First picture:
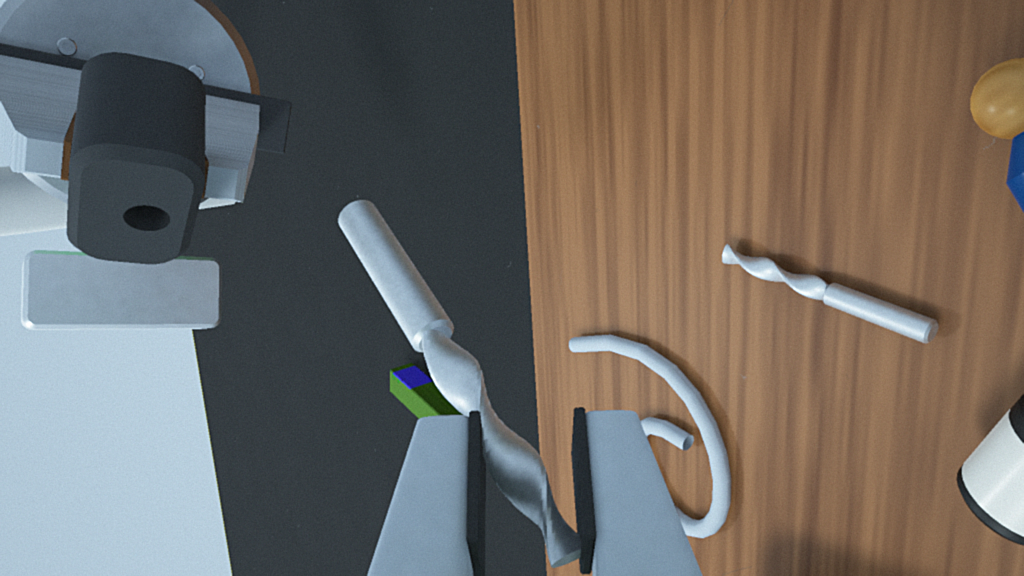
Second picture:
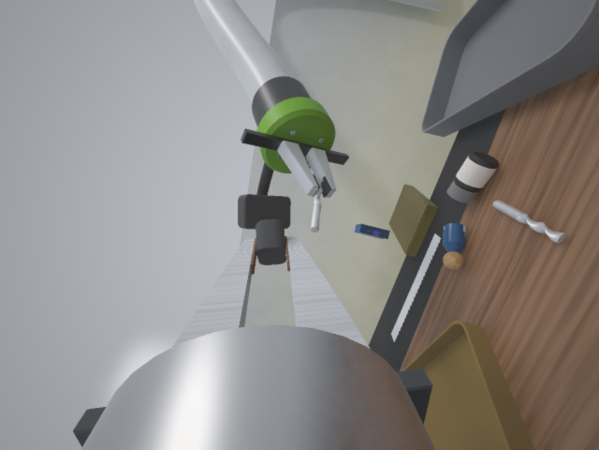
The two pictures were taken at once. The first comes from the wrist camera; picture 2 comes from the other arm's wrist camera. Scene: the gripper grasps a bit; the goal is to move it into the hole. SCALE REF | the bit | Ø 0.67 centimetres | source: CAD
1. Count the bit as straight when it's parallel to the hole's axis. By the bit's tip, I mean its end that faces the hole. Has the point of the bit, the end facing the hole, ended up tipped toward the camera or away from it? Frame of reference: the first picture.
Away from it

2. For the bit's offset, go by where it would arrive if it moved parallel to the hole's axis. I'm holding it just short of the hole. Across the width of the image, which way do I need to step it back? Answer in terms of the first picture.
To the left.

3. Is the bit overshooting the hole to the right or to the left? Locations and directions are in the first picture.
right

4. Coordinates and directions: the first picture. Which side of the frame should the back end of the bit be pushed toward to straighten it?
Left

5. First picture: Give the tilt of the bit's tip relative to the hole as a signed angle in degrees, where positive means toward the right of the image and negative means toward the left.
-16°

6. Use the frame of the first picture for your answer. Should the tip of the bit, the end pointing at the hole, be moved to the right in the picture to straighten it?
Yes
